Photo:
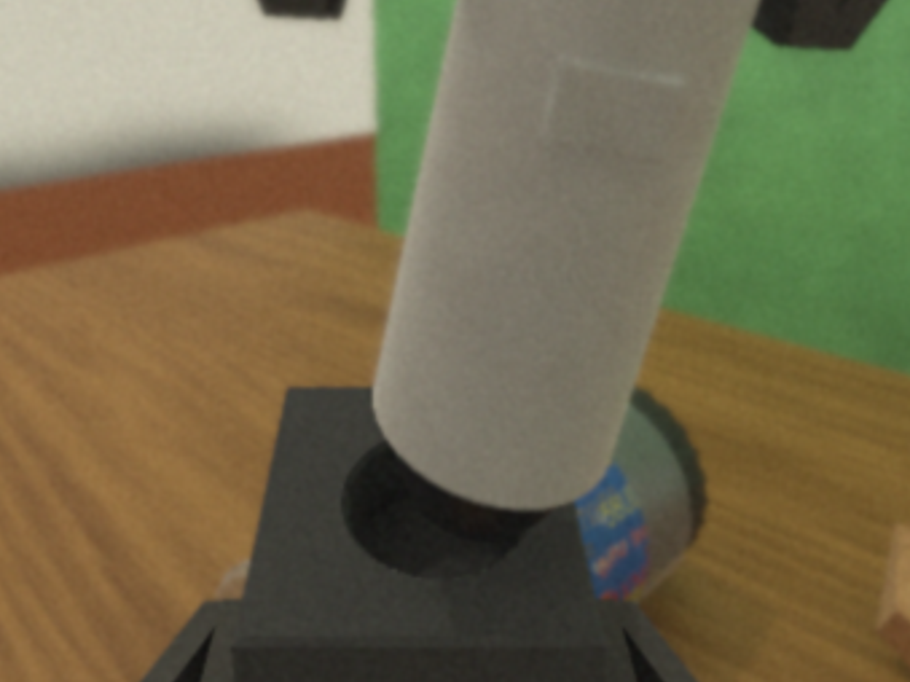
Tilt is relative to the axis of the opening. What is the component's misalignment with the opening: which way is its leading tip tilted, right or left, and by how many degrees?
Left, 11 degrees
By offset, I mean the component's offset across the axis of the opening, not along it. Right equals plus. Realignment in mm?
-2.9 mm
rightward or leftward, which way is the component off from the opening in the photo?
rightward
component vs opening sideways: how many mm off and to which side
2.9 mm, right
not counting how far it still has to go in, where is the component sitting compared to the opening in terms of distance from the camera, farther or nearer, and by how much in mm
nearer, 2.1 mm
